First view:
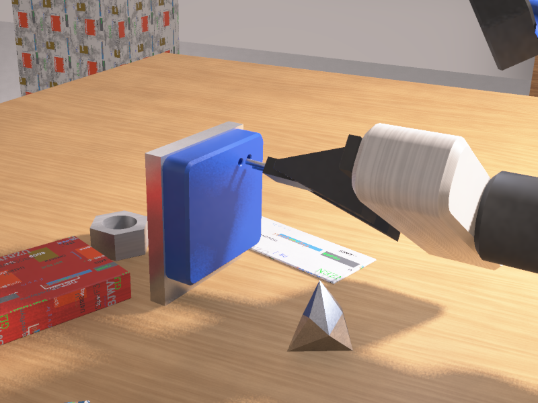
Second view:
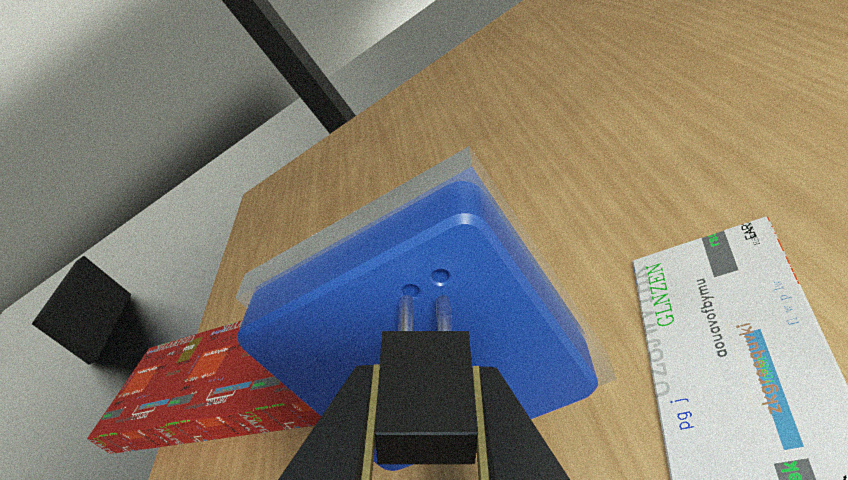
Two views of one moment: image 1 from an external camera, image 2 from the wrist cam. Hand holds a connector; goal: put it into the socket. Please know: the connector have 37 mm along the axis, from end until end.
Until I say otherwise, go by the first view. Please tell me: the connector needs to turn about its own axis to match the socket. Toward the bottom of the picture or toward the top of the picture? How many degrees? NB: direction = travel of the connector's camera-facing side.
down, 33°
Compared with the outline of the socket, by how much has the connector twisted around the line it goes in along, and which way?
Clockwise, 33°.
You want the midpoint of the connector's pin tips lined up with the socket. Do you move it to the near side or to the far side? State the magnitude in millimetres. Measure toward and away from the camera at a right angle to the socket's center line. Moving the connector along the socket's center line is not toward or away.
far side, 0.3 mm
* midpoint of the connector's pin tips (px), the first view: (250, 163)
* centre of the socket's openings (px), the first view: (244, 160)
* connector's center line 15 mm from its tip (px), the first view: (274, 169)
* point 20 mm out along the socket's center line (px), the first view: (276, 167)
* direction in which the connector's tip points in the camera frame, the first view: [-0.84, -0.24, 0.48]
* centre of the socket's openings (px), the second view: (425, 284)
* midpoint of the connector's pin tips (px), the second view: (424, 300)
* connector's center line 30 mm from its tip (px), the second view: (426, 414)
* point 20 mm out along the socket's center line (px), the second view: (424, 350)
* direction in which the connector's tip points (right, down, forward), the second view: [-0.01, -0.60, 0.80]
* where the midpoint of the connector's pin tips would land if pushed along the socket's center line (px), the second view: (424, 288)
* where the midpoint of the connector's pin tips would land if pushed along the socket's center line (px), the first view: (244, 162)
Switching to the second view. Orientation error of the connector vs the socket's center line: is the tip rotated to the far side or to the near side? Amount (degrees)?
near side, 1°
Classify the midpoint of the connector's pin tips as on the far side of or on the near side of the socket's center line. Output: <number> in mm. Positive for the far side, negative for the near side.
1.1
